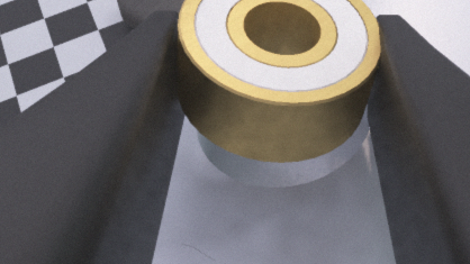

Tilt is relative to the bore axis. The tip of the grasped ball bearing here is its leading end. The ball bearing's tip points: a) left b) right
a
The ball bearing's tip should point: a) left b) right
b
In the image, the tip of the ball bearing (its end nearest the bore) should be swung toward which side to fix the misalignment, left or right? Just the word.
right
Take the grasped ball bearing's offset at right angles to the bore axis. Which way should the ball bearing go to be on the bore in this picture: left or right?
right
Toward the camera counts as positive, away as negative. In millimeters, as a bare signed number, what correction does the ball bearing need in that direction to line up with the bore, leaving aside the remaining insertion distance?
-4
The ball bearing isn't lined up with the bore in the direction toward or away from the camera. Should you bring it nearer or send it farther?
Farther
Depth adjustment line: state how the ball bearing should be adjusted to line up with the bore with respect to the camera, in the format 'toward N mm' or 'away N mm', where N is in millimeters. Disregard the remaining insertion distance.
away 4 mm
